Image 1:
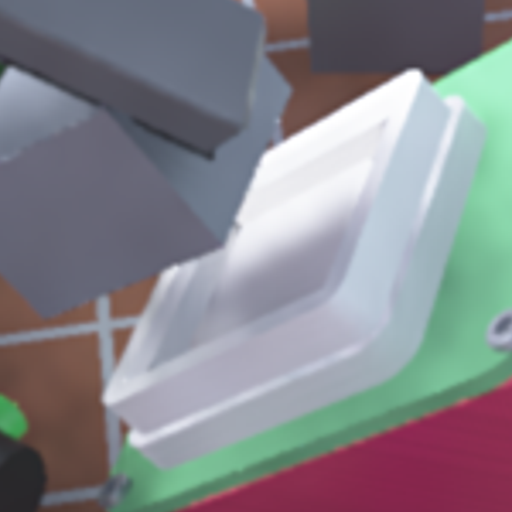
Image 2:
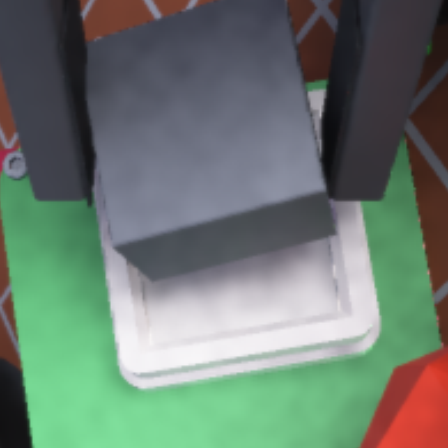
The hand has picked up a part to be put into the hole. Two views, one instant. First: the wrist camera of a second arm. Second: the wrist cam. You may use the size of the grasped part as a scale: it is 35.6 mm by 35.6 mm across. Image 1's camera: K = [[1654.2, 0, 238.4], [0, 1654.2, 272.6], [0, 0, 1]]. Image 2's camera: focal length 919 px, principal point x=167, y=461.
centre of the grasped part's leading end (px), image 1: x=170, y=205
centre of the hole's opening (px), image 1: x=260, y=237
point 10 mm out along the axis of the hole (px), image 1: x=216, y=194
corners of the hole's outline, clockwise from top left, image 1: x=215, y=200, x=386, y=104, x=317, y=282, x=135, y=370
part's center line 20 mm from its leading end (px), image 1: x=84, y=107
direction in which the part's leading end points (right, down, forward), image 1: [0.60, 0.68, 0.43]
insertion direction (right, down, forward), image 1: [0.68, 0.64, 0.36]
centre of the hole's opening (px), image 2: x=228, y=232
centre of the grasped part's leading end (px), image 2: x=225, y=169
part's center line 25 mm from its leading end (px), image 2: x=196, y=117
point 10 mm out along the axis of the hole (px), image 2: x=224, y=216
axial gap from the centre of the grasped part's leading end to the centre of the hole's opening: 15 mm
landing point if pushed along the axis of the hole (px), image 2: x=230, y=197
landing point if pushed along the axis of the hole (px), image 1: x=240, y=271

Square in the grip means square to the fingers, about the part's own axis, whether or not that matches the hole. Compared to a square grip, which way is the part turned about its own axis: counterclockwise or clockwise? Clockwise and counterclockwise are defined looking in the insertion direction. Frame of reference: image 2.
counterclockwise

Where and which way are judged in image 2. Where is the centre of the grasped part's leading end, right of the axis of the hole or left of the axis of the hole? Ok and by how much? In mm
right, 2 mm

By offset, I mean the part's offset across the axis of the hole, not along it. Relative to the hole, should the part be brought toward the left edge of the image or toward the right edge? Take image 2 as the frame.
It should be brought toward the left edge.

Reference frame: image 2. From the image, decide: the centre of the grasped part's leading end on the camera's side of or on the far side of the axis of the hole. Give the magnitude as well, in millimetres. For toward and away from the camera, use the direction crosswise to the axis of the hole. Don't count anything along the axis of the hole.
far side, 7 mm

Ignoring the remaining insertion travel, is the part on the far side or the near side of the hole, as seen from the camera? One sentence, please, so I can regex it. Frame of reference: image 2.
It is on the far side.

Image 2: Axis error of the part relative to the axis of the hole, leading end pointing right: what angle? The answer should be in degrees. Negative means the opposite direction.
6

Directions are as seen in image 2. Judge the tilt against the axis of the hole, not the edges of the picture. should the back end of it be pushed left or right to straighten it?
right

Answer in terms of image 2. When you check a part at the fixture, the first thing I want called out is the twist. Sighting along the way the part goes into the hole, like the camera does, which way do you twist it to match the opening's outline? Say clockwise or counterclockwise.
clockwise

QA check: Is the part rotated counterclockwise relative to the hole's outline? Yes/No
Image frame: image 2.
Yes
